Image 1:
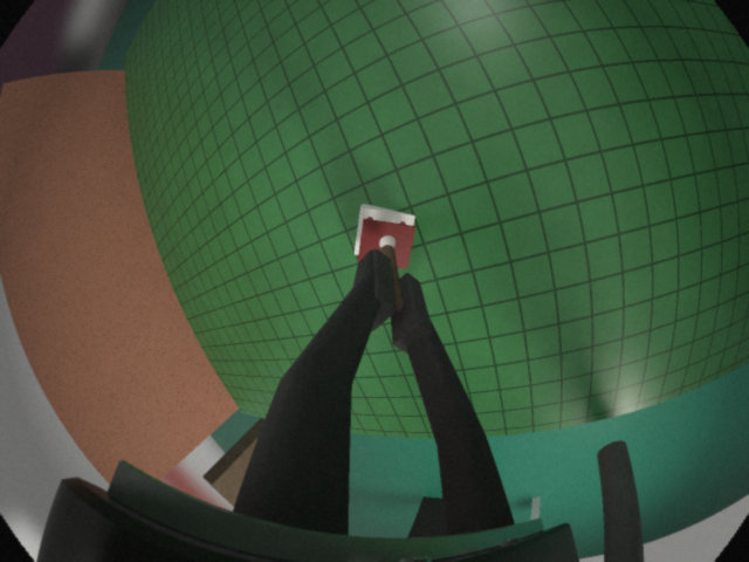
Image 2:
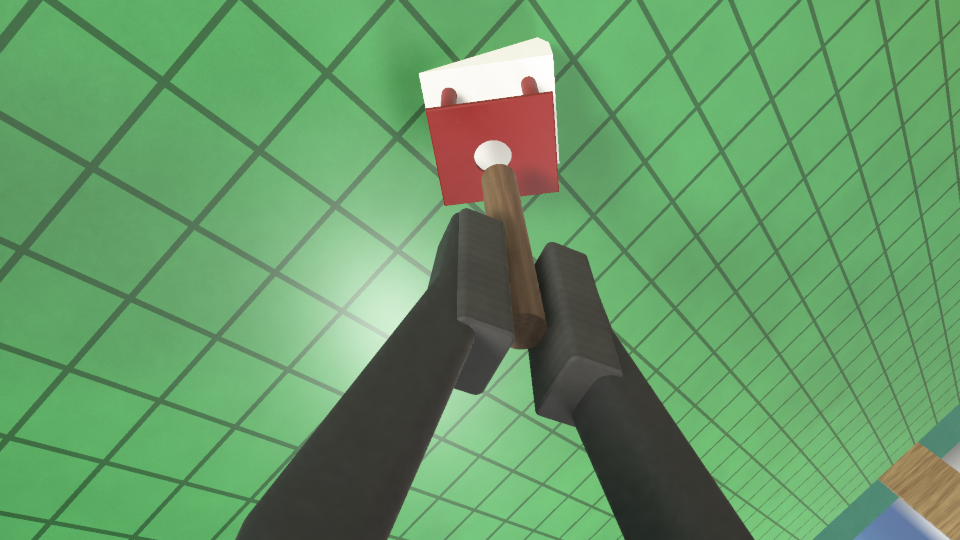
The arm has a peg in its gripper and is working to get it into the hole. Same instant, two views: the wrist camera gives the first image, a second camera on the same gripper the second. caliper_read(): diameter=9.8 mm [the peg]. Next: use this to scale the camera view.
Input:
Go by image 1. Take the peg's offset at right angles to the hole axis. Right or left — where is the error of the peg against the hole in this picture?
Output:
Left
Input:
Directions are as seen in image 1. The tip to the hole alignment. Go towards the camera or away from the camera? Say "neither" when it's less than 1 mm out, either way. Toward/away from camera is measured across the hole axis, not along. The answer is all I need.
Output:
neither
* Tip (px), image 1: (387, 251)
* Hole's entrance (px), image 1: (387, 243)
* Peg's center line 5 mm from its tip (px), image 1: (387, 254)
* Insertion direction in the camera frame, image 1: [-0.03, -0.45, 0.89]
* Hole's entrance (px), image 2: (493, 157)
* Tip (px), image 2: (498, 179)
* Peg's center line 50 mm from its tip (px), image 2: (516, 290)
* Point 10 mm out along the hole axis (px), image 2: (494, 174)
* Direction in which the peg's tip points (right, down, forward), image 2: [-0.05, -0.60, 0.80]
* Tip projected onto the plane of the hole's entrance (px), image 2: (496, 154)
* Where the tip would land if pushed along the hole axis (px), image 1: (385, 244)
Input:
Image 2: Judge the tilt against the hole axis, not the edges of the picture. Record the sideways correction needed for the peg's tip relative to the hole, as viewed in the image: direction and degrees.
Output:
Right, 2°
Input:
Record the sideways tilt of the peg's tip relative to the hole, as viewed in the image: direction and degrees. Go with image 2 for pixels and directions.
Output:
Left, 2°
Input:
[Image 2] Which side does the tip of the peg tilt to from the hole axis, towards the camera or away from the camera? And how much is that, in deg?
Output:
Away, 1°
